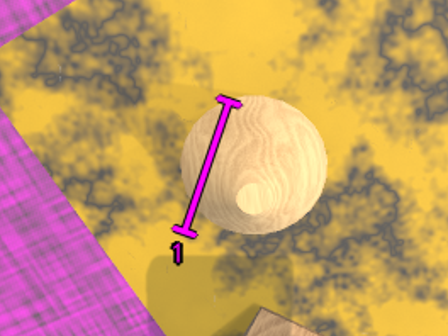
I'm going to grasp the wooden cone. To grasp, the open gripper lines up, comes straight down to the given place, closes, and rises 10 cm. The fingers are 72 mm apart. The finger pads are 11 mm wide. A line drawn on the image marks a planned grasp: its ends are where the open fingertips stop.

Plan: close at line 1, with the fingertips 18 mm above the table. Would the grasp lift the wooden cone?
No
